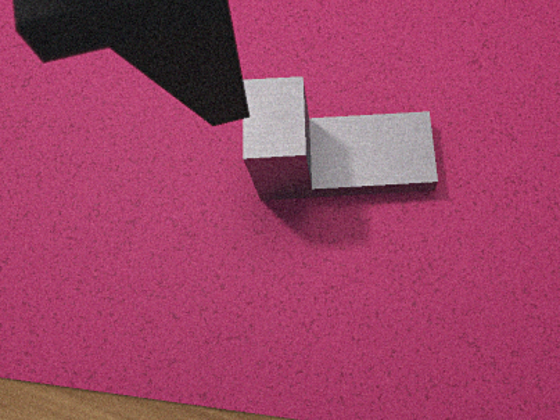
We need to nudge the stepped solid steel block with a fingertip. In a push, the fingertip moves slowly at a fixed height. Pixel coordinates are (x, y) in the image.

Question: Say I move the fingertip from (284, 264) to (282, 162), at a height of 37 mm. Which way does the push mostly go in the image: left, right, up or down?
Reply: up

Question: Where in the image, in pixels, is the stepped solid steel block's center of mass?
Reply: (313, 146)

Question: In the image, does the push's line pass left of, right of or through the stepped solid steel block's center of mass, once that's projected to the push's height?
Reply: Left of it

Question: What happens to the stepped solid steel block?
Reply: It slides, and turns clockwise by about 10° (seen from above).
